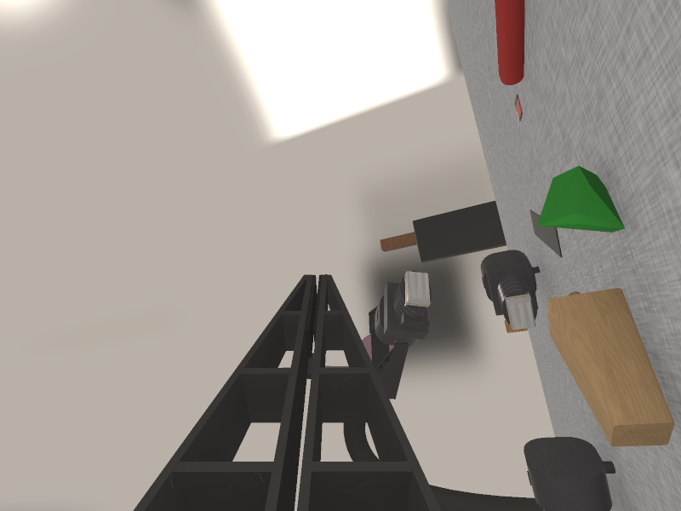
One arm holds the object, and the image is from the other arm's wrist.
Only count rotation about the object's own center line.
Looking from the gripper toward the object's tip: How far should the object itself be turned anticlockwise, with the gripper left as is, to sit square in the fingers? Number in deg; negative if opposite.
-4
